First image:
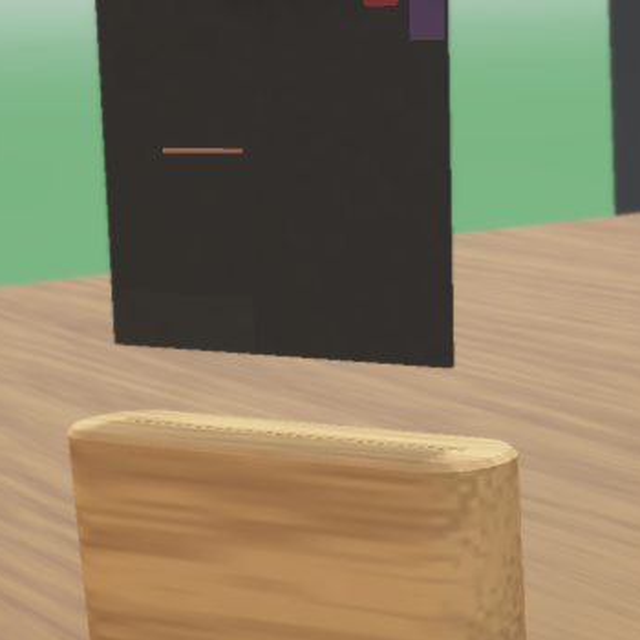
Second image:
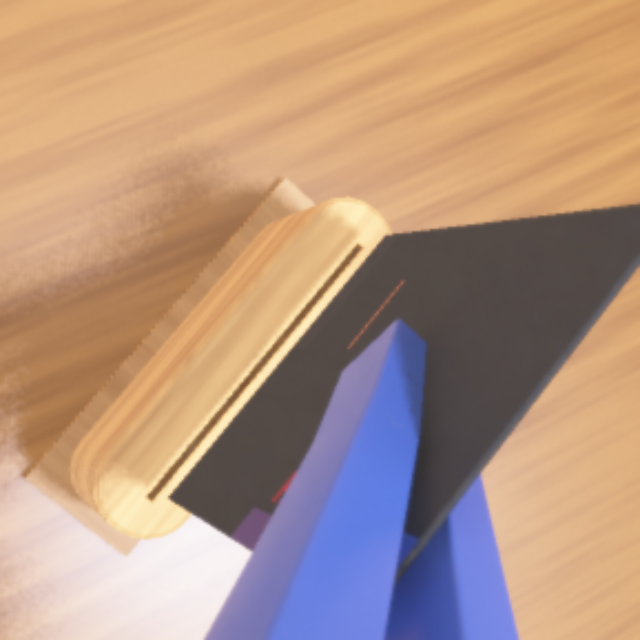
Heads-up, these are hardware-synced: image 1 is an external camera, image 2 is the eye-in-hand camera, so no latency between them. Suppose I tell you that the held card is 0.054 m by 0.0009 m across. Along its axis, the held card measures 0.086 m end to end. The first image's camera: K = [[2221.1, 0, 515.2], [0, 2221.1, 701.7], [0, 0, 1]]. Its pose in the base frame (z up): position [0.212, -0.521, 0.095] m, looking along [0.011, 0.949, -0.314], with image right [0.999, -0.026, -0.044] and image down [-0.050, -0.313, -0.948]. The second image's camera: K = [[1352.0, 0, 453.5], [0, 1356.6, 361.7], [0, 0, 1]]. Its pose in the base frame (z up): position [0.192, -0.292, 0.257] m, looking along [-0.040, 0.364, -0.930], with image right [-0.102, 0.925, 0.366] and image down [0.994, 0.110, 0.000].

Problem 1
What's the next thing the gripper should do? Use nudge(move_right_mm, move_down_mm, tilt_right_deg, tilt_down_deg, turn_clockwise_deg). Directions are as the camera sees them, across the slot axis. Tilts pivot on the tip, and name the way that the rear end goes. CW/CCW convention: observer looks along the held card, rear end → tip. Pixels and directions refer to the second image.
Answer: nudge(-1.4, 0.7, -2, -2, 0)
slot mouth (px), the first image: (287, 433)
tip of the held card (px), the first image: (276, 355)
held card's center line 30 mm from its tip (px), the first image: (266, 110)
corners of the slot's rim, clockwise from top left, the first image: (131, 420), (137, 418), (459, 447), (454, 449)
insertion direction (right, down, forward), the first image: [0.04, 0.95, 0.31]
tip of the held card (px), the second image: (281, 364)
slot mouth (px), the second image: (258, 368)
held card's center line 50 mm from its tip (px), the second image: (398, 381)
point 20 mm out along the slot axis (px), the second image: (289, 369)
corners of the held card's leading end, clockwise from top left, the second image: (379, 241), (383, 245), (177, 494), (172, 490)
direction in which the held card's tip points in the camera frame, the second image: [-0.41, -0.04, 0.91]
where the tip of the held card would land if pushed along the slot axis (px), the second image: (266, 364)
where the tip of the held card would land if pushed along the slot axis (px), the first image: (281, 431)
